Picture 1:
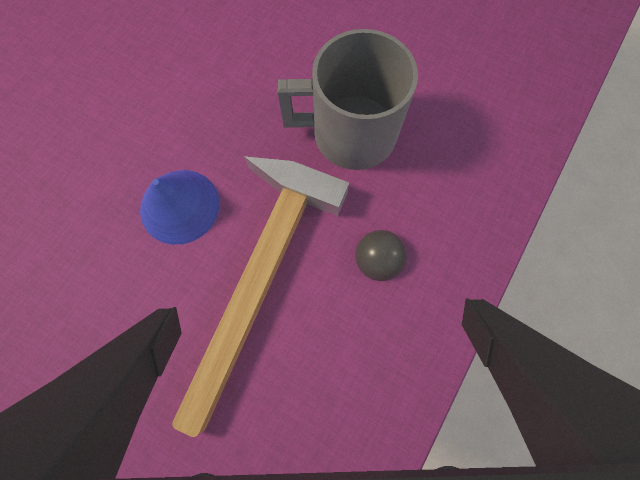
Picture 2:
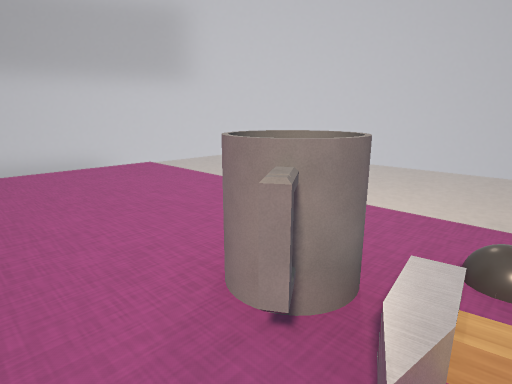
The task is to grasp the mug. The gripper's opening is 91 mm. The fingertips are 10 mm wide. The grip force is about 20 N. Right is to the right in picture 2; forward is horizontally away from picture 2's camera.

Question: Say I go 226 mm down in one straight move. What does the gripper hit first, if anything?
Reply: The table
